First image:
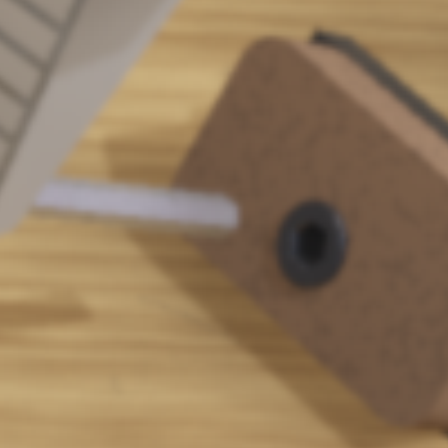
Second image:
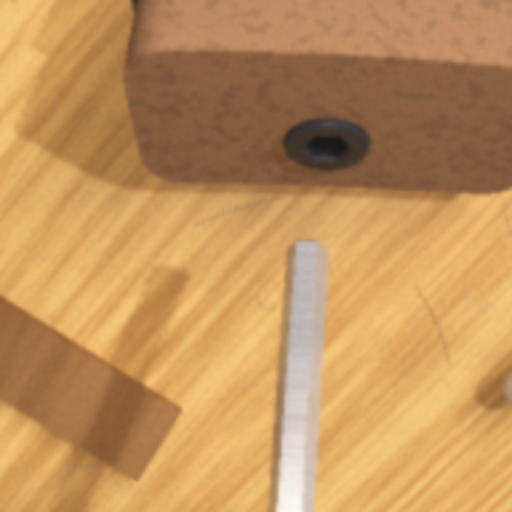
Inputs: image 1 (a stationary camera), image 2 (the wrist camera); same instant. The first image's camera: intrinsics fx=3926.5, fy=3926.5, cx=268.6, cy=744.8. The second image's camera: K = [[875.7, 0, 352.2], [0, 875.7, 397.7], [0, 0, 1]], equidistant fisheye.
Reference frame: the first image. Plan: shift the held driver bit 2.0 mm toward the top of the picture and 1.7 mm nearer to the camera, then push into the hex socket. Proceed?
Not yet. That move goes the wrong way. Swing the held driver bit's rear end 4° nearer to the camera, pivoting on its tip. Twist it 5° clockwise, as seen from its rear end. Move the held driver bit 2.0 mm toward the bottom of the picture and 1.7 mm nearer to the camera. Then guide it straight in.
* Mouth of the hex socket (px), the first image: x=308, y=244
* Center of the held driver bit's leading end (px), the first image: x=225, y=217
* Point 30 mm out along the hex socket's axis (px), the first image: x=173, y=223
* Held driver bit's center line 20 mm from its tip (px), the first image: x=125, y=206
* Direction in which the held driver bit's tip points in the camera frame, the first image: [0.68, -0.02, 0.73]
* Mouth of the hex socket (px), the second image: x=326, y=149
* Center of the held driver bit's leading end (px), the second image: x=308, y=246
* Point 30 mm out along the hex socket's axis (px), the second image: x=324, y=336
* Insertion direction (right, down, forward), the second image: [0.00, -0.95, 0.30]
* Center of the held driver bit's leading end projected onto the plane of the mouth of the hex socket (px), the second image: x=310, y=144
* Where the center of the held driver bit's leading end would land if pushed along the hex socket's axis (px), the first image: x=301, y=229
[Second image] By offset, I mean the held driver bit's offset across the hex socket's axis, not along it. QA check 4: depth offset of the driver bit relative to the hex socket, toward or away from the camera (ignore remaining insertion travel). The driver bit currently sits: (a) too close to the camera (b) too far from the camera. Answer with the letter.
a
